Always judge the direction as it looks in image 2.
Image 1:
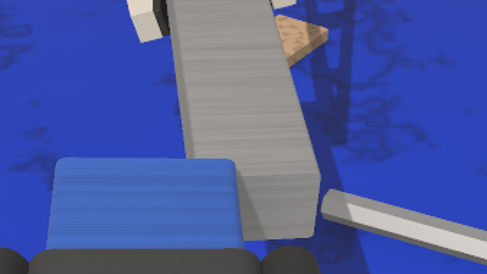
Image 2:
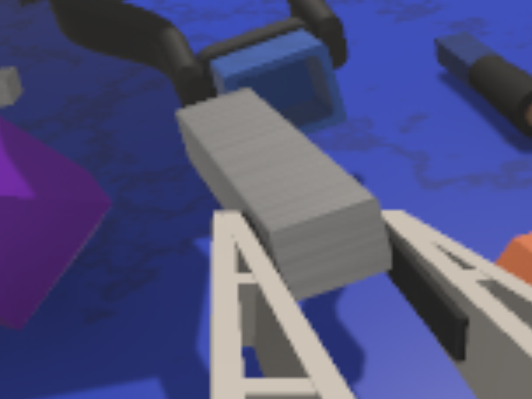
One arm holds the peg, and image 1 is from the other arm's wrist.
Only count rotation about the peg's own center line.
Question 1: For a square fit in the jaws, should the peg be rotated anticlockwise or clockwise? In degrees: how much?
Clockwise, 17°
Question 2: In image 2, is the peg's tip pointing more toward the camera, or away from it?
Away
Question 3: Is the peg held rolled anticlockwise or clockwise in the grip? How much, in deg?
Anticlockwise, 17°
